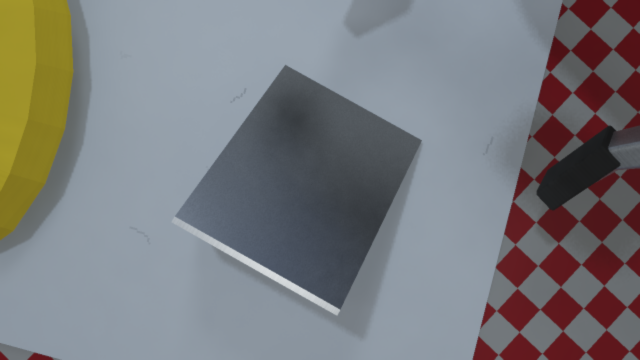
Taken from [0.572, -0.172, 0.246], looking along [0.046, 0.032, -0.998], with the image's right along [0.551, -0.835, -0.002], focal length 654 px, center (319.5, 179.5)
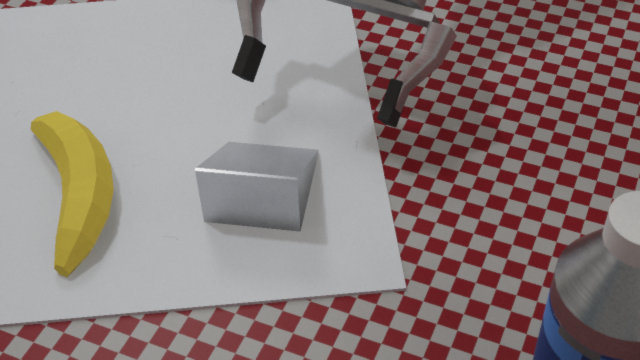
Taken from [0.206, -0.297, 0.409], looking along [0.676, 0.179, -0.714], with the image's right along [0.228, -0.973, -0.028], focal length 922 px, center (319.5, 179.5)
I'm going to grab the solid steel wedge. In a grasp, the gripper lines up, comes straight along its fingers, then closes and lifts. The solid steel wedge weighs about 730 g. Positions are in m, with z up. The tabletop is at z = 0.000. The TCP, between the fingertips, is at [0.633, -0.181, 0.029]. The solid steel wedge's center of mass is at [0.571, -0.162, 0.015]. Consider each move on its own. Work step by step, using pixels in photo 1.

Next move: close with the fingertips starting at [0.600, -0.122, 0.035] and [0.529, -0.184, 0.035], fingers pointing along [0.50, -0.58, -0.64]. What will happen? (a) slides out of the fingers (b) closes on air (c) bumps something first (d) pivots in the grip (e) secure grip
Open fingertips: [241, 58] and [276, 349]
Their height above the table: 0.035 m
Way in: clear.
The fingers overlap it by 0.022 m from their tips.
They meet a corner or a slope.
That's too steep for friction to hold.
Answer: a

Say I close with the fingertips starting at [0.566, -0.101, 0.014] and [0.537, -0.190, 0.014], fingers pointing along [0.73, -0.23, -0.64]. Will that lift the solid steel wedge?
Open fingertips: [145, 119] and [309, 326]
Their height above the table: 0.014 m
Way in: clear.
The fingers overlap it by 0.019 m from their tips.
They meet a corner or a slope.
That's too steep for friction to hold.
Answer: No.
